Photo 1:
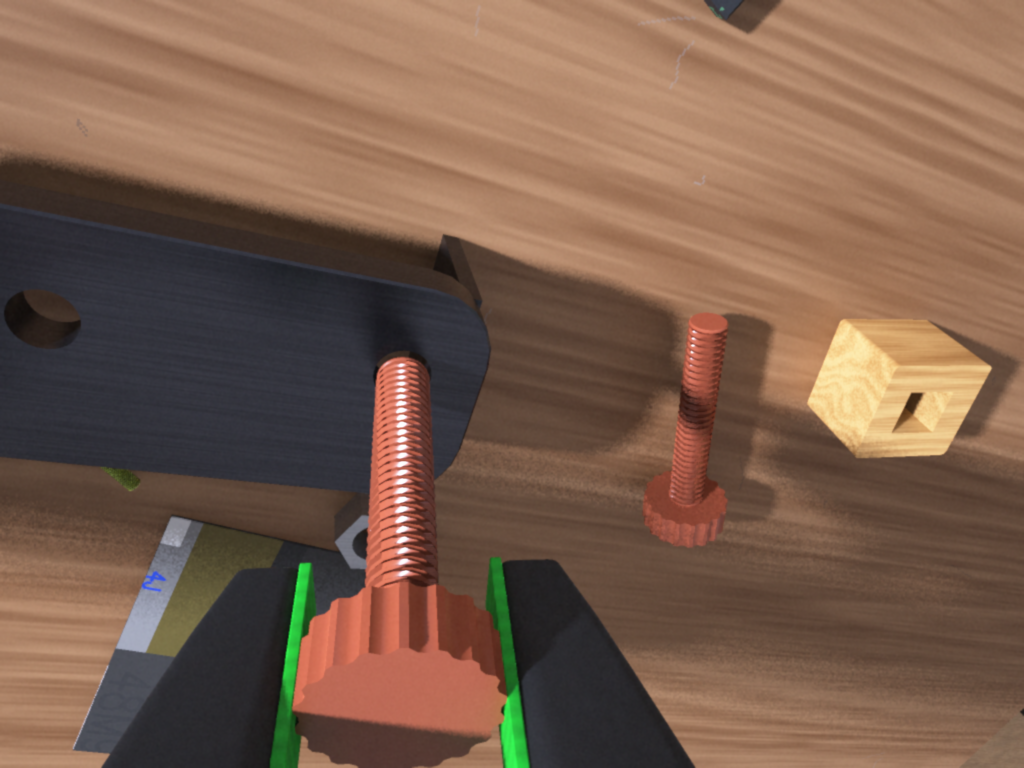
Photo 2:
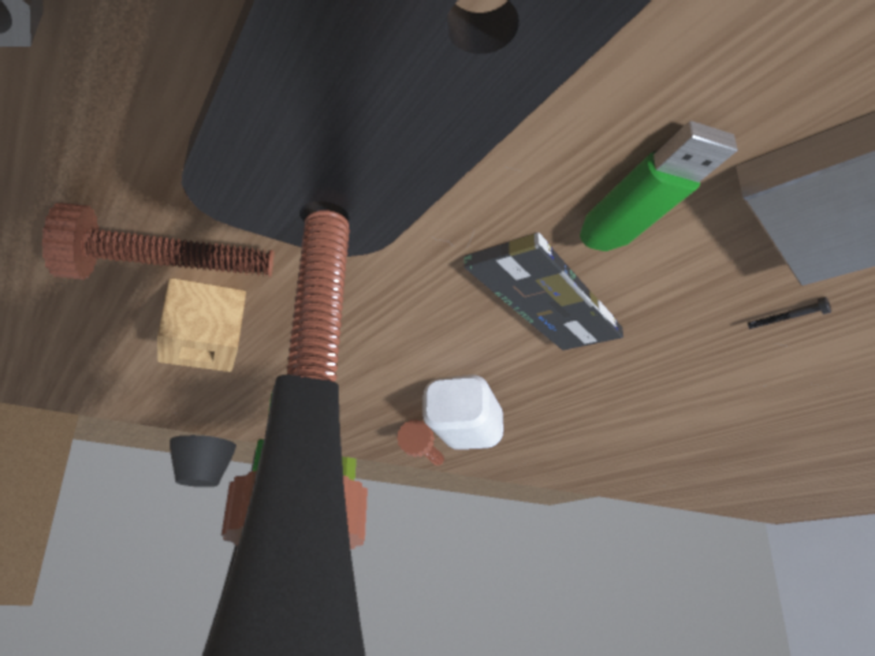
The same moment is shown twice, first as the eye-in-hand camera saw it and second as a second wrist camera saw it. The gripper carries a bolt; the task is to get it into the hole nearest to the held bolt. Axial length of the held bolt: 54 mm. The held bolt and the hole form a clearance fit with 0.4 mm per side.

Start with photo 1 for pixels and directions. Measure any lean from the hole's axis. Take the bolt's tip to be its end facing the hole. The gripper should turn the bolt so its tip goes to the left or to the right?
So the tip goes to the left.

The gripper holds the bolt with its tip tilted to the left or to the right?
The tip is tilted to the right.

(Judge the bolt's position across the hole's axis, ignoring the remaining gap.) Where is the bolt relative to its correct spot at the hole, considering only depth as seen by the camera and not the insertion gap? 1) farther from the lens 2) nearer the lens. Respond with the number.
2
